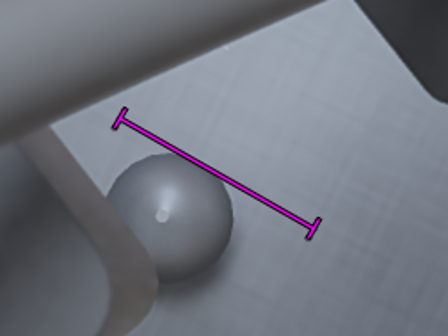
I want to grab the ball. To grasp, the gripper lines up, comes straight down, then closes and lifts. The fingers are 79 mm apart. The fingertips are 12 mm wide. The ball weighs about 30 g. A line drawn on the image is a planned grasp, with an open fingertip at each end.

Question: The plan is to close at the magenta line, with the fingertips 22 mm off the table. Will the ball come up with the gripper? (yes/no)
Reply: no
